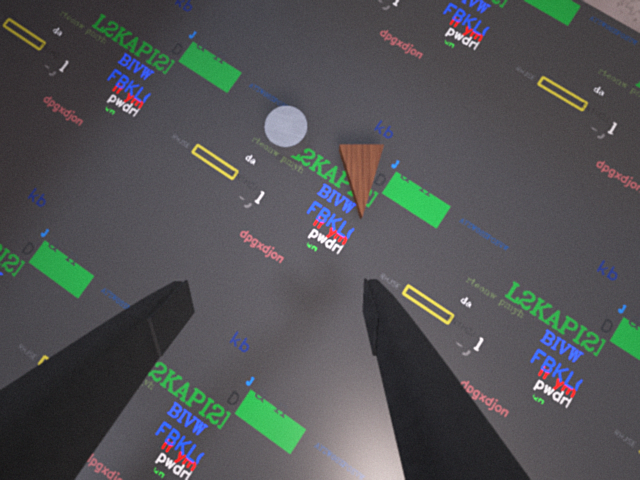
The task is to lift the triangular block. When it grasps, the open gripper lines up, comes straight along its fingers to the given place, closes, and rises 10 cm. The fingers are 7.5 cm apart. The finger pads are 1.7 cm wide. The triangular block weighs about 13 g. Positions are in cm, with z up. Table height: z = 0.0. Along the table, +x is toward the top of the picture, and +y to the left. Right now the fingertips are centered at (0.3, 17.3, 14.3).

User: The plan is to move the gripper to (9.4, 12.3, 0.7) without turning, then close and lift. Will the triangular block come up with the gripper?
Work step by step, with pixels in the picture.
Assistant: Open fingertips: (315, 183) and (392, 181)
Their height above the table: 0.7 cm
Way in: clear.
The fingers overlap it by 1.1 cm from their tips.
Width at the pads: 2.5 cm
Once gripped, the pads press on it about 15° from head-on.
Weight: about 13 g
Center of mass: (360, 170)
The pads can hold that.
Answer: Yes.

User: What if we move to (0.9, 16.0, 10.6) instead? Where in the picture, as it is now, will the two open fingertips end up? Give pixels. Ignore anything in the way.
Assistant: (245, 277) and (375, 276)
